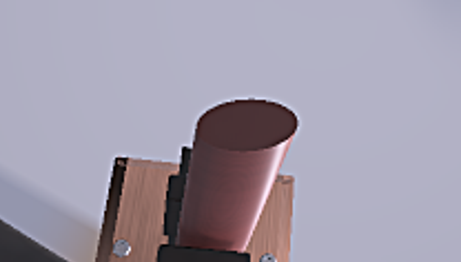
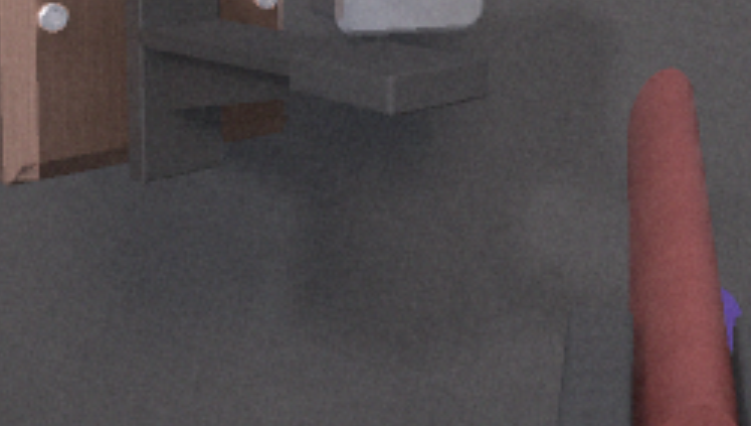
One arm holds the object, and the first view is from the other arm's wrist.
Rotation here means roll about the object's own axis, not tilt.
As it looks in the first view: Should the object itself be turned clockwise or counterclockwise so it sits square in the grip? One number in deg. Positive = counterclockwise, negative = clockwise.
-12
